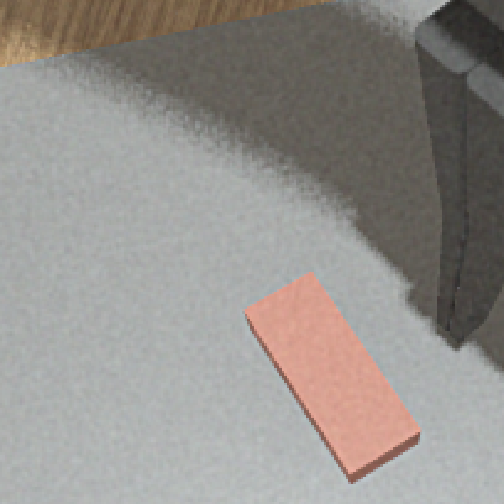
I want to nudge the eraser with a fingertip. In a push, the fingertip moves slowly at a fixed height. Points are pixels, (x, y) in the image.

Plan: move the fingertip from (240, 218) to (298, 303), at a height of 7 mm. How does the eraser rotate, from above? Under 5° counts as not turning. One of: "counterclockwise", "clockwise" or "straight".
straight
